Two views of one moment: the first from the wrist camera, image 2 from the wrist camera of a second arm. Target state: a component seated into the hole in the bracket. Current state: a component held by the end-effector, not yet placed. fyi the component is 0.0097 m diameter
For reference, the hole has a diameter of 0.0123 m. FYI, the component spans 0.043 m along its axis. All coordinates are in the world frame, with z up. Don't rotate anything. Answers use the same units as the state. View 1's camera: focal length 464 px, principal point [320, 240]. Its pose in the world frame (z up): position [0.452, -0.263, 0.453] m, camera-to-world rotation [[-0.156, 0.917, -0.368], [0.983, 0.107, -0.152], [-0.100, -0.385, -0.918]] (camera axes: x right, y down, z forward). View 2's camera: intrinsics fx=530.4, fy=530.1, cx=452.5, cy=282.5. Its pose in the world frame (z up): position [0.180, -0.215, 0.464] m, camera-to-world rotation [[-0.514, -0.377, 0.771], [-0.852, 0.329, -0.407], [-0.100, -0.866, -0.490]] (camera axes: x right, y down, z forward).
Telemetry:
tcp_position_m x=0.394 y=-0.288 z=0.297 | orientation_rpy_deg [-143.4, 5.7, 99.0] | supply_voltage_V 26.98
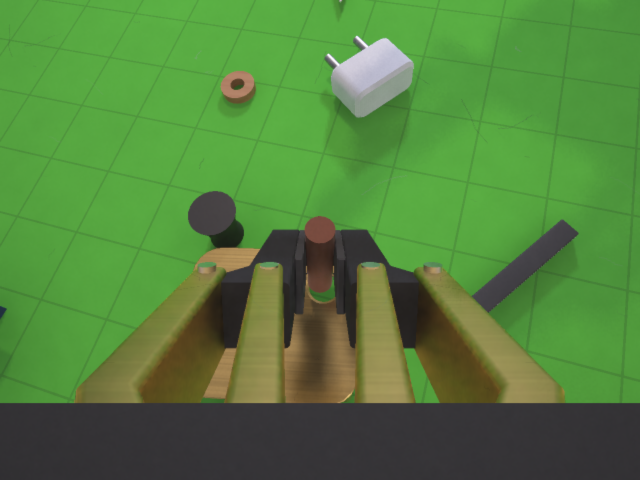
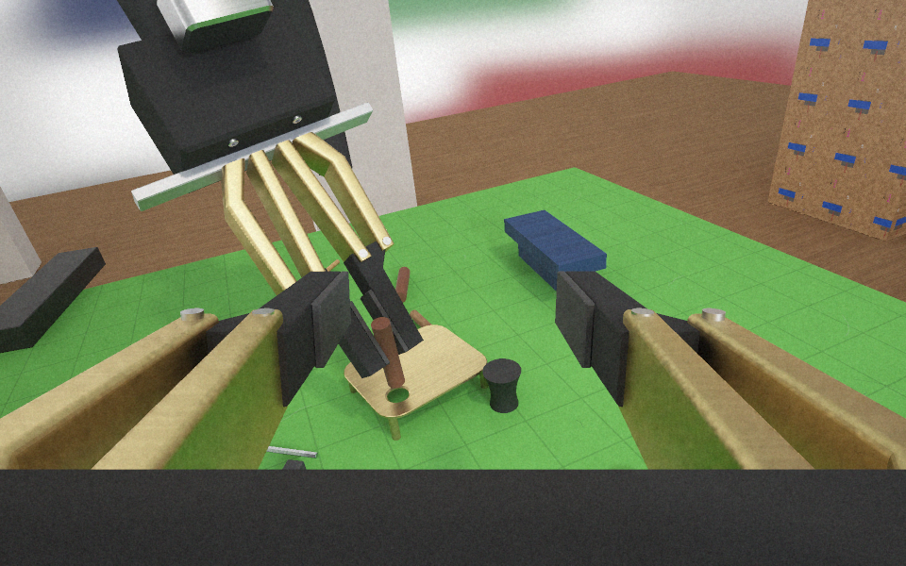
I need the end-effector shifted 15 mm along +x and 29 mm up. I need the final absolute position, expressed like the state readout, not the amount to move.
x=0.409 y=-0.288 z=0.326
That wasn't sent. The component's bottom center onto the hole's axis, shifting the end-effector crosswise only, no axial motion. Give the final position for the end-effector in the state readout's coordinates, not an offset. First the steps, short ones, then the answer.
Now at x=0.394 y=-0.288 z=0.297
Move by x=0.000 y=0.001 z=0.000
x: 0.394 + 0.000 = 0.394
y: -0.288 + 0.001 = -0.287
z: 0.297 + 0.000 = 0.297
Answer: x=0.394 y=-0.287 z=0.297
